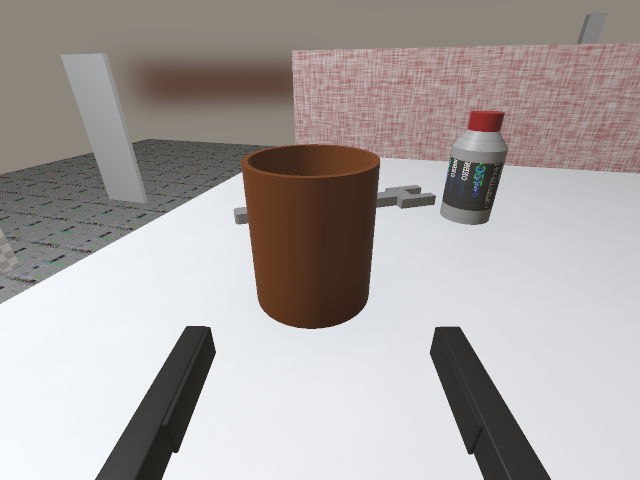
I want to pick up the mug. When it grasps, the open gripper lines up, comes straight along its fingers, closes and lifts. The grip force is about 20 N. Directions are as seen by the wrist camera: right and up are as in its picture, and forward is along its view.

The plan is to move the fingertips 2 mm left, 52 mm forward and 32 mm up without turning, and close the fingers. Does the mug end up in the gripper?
No.

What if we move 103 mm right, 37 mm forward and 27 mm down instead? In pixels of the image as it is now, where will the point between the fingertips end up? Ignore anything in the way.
(535, 371)

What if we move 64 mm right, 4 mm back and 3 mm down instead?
(505, 353)

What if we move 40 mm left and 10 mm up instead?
(212, 310)

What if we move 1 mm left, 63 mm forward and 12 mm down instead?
(320, 325)
